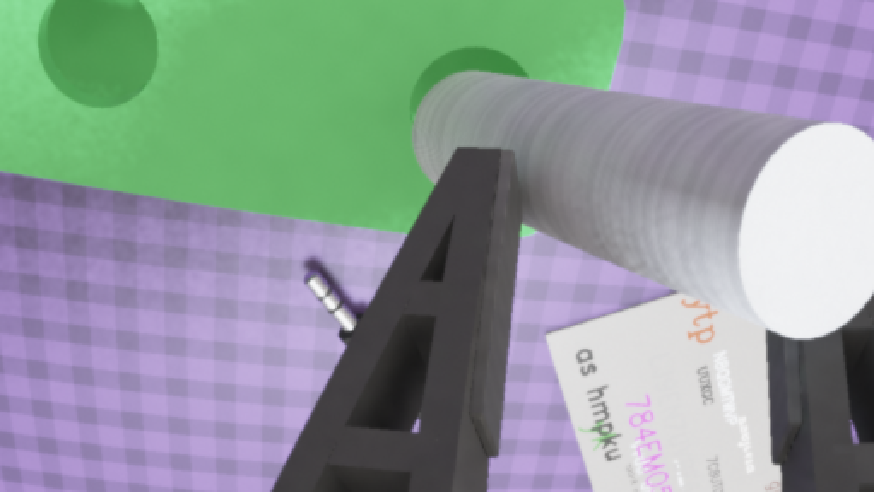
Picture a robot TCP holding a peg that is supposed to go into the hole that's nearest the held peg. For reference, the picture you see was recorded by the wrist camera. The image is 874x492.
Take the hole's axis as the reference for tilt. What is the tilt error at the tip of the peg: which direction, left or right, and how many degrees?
Left, 20°
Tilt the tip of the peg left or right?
Right
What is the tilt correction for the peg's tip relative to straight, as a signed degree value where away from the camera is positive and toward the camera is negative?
-8°
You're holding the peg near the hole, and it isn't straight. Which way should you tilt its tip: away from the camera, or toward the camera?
toward
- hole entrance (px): x=473, y=107
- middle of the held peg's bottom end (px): x=470, y=133
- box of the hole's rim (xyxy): [410, 46, 535, 166]
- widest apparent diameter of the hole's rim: 126 px
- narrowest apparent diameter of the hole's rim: 117 px
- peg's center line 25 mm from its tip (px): x=555, y=157
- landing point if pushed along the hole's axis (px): x=464, y=112
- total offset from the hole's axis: 1 mm
